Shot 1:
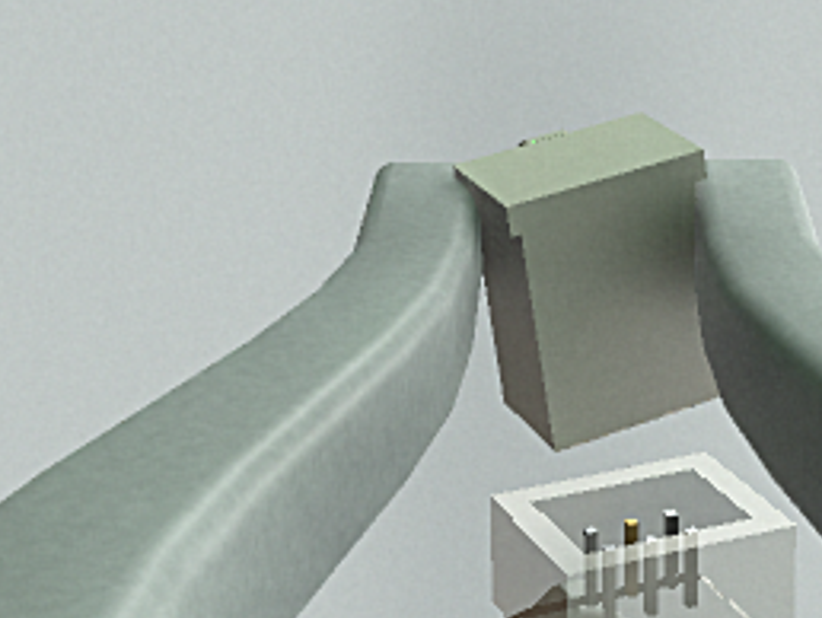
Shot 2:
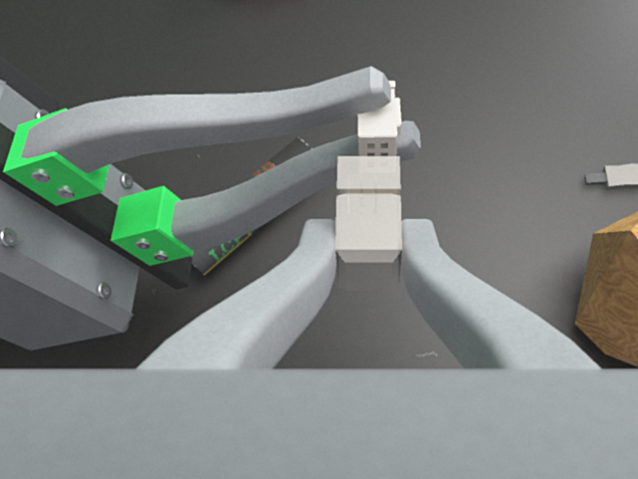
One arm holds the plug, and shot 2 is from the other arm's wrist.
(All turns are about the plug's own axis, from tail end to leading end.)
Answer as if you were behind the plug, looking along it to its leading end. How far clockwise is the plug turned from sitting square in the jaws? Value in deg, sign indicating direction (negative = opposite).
-24
